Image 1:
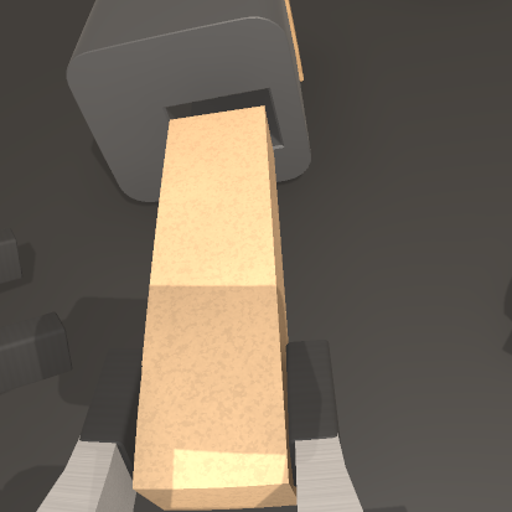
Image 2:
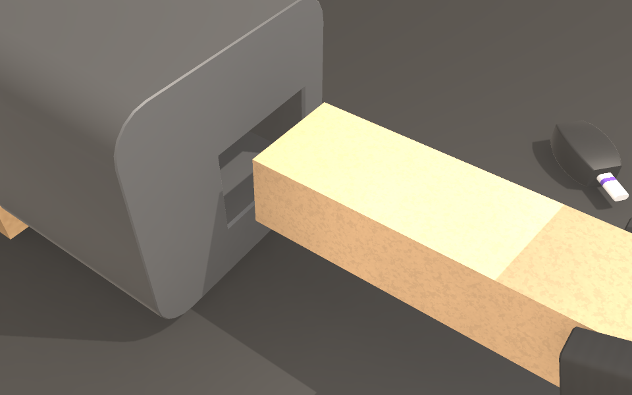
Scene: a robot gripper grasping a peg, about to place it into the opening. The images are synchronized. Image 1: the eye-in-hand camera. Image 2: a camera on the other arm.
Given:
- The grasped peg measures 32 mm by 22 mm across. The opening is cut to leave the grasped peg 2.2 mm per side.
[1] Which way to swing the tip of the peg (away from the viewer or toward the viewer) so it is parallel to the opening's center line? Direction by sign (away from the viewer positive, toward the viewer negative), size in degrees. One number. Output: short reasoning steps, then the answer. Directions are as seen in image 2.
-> Tip at (290, 160)
50 mm back along its center line: (451, 238)
If it were straight, that would be at (451, 239)
The difference has a component of 0.1 px toward the viewer
At about 0.8 px/mm, that's 0.1 / 0.8 = 0.1 mm
Its back end leans asin(0.1 / 50) = 0° that way
Final answer: 0
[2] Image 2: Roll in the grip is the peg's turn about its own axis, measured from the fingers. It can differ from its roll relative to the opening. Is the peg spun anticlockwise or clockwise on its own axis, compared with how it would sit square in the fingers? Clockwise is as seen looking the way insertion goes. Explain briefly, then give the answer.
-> Across its tip, its midline runs from (254, 191) to (322, 133)
Square in the fingers, that would run from (254, 188) to (322, 135)
So it's rolled about 4° anticlockwise
Final answer: anticlockwise
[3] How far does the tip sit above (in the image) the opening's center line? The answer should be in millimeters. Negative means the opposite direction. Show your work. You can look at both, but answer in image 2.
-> Tip at (290, 160), opening at (266, 157)
Gap along the axis ≈ 8.5 mm
Pushed straight in, it lands at (266, 149)
Its miss has a component of 7.3 px toward the top of the picture
Scale that way ≈ 3.47 px/mm
Offset = 7.3 / 3.47 = 2.1 mm
Final answer: 2.1
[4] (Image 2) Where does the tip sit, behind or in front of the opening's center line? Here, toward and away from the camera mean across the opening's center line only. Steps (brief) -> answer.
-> Image 2: tip at (290, 160), opening at (266, 157)
Image 1: tip at (223, 137), opening at (225, 128)
Let g be the gap along the axis, d the offset away from image 2's camera, and s the offset downward in image 2
s ≈ -2.1 mm
In image 2 it looks 6.3 mm out along the axis: 0.87 g + 0.49 d = 6.3
In image 1 it looks -0.6 mm across the axis (right is positive): 0.82 d - 0.57 s = -0.6
Solving: g = 8.5 mm, d = -2.2 mm
Final answer: in front
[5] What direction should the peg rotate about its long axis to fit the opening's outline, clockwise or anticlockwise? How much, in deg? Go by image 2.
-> 2 degrees anticlockwise
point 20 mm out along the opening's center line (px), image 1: (224, 167)
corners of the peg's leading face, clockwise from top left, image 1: (169, 119), (264, 105), (274, 154), (185, 166)
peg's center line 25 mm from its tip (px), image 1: (222, 190)
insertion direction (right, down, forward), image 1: [-0.04, -0.65, 0.76]
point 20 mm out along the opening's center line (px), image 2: (323, 185)
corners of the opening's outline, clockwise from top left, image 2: (220, 156), (303, 89), (304, 157), (229, 225)
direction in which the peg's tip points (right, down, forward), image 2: [-0.82, -0.41, 0.41]
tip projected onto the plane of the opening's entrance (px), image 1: (223, 121)
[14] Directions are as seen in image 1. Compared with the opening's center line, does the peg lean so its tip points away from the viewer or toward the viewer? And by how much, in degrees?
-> 0 degrees
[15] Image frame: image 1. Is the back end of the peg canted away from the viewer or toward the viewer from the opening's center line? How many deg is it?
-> 0 degrees
